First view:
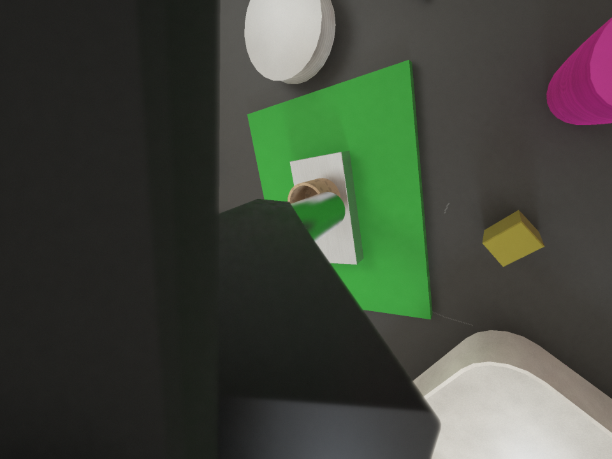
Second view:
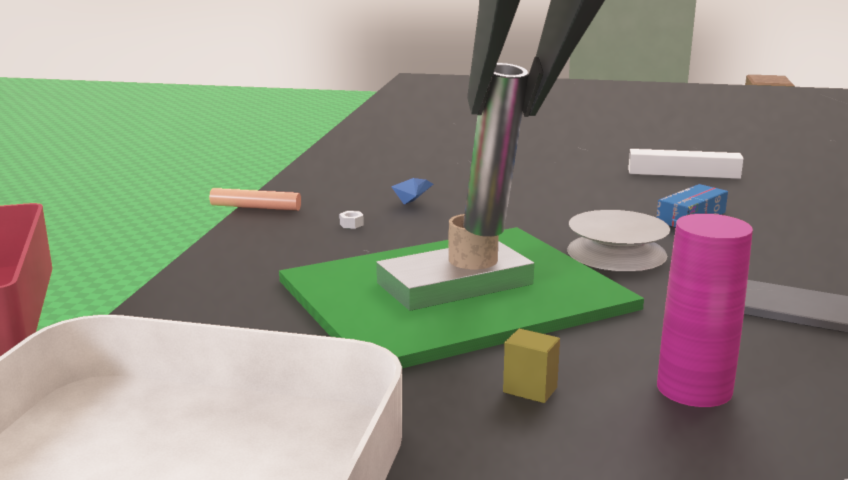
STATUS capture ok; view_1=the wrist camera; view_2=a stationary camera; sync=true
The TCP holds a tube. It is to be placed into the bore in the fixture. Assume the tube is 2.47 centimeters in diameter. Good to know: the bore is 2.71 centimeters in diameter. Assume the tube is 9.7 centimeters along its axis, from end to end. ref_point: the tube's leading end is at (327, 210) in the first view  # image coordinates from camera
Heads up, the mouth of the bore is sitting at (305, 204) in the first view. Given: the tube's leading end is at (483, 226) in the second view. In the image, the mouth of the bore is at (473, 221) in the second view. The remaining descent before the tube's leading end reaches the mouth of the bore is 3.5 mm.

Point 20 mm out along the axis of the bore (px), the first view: (289, 210)
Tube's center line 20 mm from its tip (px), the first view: (316, 216)
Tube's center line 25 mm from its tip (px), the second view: (489, 189)
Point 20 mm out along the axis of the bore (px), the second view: (474, 190)
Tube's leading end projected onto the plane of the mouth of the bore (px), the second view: (483, 232)
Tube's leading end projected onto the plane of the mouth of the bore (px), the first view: (329, 209)

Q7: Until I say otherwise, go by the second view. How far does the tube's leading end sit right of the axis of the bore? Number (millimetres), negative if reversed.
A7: 6.0

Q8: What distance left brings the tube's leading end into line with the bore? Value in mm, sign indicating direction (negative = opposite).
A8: 6.0

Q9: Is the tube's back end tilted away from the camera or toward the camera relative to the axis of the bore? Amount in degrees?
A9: 7 deg toward

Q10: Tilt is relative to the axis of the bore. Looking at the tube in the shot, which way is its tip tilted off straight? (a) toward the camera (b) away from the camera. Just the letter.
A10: b

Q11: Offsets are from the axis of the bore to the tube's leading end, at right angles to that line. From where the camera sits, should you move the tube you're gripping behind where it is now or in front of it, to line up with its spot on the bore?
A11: Behind

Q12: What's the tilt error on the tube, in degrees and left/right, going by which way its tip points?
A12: 6° left

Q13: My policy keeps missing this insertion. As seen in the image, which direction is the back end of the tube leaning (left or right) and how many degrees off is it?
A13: Right, 6 degrees

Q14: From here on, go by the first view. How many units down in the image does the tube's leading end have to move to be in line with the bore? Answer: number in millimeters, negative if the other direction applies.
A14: -9.6

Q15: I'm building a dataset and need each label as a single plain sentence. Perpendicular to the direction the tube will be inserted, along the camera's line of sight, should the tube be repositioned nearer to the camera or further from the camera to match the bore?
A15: It should be repositioned further from the camera.
